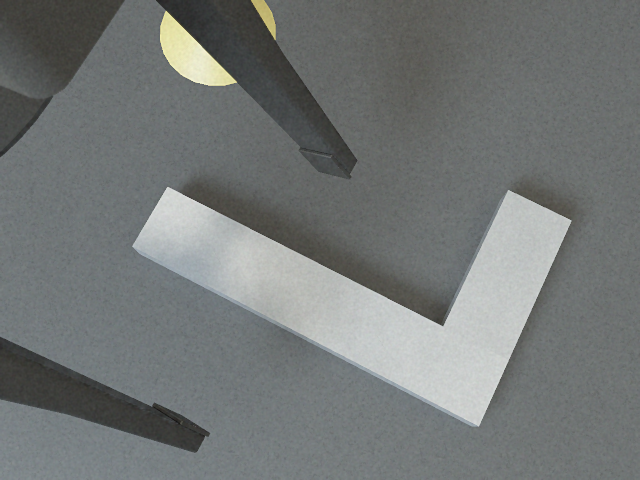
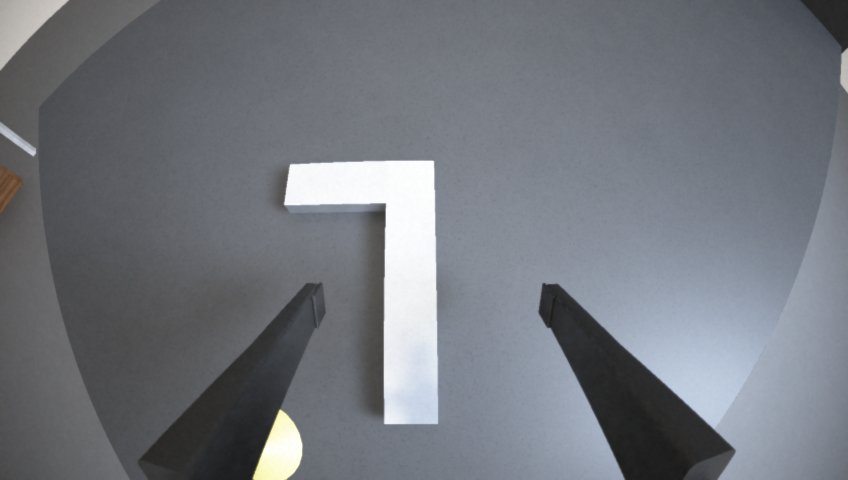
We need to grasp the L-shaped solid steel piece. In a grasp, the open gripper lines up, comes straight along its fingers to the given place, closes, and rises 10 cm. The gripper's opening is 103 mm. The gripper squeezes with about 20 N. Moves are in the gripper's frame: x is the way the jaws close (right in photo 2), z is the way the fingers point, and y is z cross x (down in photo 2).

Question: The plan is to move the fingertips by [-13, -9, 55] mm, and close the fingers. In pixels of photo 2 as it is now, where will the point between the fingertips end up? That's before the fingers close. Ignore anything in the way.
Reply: [409, 243]

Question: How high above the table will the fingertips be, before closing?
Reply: 12 mm

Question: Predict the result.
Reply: It's held firmly, and lifts cleanly.

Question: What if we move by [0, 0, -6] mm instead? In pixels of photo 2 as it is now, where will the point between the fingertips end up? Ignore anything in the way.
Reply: [433, 305]

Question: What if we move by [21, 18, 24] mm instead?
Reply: [469, 310]

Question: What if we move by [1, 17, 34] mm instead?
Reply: [432, 299]

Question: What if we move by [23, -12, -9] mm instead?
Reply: [487, 283]
